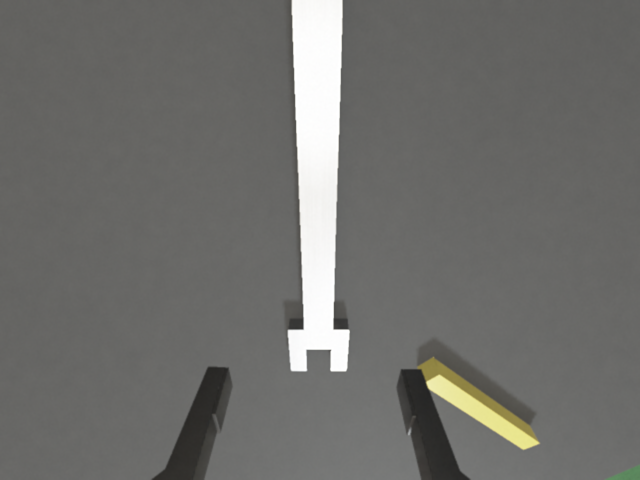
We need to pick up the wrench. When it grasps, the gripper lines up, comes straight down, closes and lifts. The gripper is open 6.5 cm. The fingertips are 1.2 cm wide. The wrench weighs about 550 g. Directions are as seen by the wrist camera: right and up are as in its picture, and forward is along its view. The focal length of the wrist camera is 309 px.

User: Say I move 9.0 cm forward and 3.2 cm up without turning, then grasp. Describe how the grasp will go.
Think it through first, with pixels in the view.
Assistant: Open fingertips: (269, 270) and (365, 271)
Their height above the table: 0.5 cm
Way in: clear.
The fingers overlap it by 0.7 cm from their tips.
Width at the pads: 2.0 cm
Once gripped, the pads press on it head-on.
Weight: about 550 g
Center of mass: (318, 254), 1.4 cm horizontally from the middle of where it's gripped
The pads can hold that.
Answer: It's held firmly, and lifts cleanly.

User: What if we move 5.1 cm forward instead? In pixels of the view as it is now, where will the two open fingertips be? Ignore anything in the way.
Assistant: (257, 335) and (374, 336)

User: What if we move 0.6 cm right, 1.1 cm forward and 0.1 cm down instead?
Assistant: (252, 366) and (405, 368)
